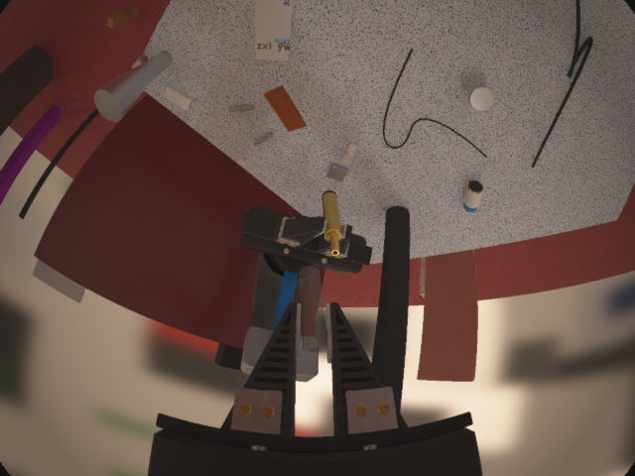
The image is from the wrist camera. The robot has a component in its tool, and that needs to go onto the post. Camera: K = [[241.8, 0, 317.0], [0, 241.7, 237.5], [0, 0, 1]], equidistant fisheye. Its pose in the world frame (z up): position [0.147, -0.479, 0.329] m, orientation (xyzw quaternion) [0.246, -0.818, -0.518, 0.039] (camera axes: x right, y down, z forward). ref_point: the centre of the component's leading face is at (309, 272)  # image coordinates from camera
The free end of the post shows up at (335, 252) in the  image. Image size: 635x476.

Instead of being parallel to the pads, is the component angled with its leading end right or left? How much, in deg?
3.9 degrees left

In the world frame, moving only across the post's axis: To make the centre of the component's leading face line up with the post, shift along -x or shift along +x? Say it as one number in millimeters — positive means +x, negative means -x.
-10.2

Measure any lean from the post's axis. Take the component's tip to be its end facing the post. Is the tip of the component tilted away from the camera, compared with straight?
No

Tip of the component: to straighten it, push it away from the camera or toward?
Away

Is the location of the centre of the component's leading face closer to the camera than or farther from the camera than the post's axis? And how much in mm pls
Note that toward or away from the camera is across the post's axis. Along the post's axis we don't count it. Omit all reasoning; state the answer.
4.3 mm farther

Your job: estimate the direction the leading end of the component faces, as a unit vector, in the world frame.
[0.07, 0.43, -0.90]

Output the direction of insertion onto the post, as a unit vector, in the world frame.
[0.00, 0.42, -0.91]

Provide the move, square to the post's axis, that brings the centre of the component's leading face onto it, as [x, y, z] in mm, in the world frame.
[-10.2, -10.1, -4.7]

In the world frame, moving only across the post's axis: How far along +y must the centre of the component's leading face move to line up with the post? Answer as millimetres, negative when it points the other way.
-10.1
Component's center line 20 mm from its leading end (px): (311, 303)
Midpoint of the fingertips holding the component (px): (313, 307)
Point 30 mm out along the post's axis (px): (339, 296)
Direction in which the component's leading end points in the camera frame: [-0.08, -0.66, 0.75]
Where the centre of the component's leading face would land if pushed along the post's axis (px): (309, 259)
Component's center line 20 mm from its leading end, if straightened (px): (308, 303)
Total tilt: 4.3 degrees
